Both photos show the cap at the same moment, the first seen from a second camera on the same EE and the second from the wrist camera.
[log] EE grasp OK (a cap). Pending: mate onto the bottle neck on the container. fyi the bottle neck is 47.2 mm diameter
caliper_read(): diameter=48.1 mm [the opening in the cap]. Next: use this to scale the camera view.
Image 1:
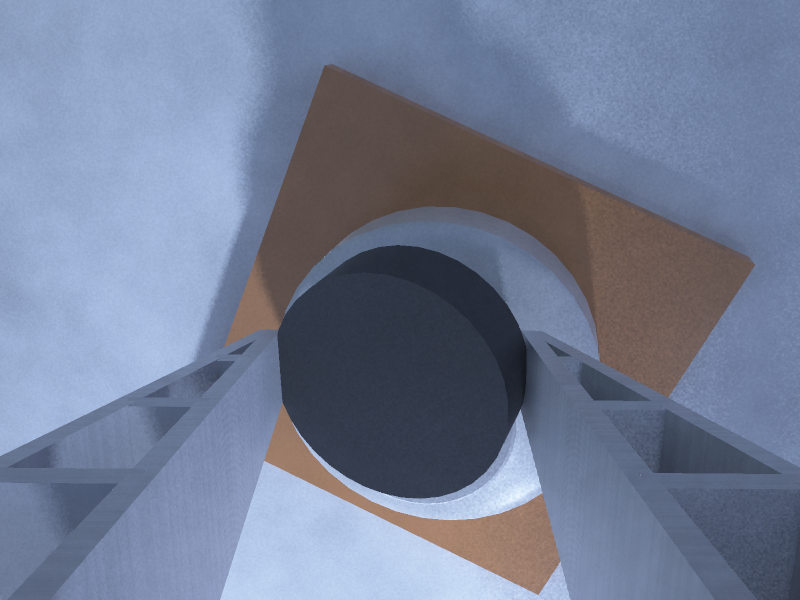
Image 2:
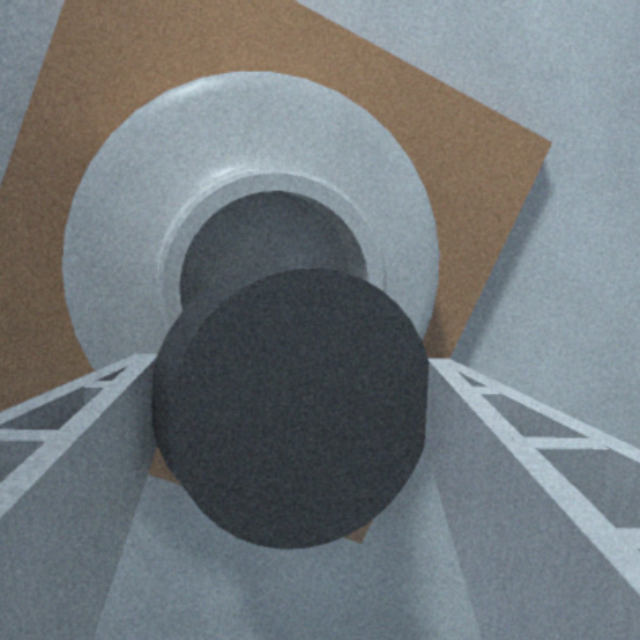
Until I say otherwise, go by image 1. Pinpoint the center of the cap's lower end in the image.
[414, 355]
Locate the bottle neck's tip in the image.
[416, 422]
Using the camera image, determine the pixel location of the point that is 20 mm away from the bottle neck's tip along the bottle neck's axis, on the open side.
[399, 467]
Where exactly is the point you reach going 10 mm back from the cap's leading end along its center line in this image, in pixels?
[397, 376]
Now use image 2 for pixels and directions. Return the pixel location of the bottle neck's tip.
[276, 289]
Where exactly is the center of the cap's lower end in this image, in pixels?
[278, 395]
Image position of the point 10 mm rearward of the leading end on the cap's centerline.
[296, 405]
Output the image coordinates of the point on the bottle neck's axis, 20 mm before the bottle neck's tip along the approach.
[294, 306]
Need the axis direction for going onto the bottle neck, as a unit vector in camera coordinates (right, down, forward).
[-0.20, -0.27, 0.94]
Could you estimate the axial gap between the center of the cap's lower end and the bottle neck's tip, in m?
0.0064 m
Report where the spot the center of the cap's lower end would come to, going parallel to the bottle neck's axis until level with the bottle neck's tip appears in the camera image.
[273, 387]
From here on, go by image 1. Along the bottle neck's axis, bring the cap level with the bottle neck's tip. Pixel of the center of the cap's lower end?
[419, 344]
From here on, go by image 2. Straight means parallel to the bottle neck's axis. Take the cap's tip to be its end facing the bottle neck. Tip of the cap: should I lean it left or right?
Right.
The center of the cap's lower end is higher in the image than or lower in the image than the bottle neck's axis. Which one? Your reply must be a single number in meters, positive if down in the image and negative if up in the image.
+0.0203
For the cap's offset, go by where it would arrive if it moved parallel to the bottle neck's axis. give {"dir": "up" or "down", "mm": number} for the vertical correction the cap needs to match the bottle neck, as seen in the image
{"dir": "up", "mm": 20.3}
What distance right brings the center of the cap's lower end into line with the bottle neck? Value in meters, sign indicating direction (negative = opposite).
+0.0009
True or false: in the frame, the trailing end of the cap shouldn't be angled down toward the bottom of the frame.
False
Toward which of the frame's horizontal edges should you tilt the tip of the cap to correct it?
Toward the top edge
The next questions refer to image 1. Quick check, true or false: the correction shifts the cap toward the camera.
False
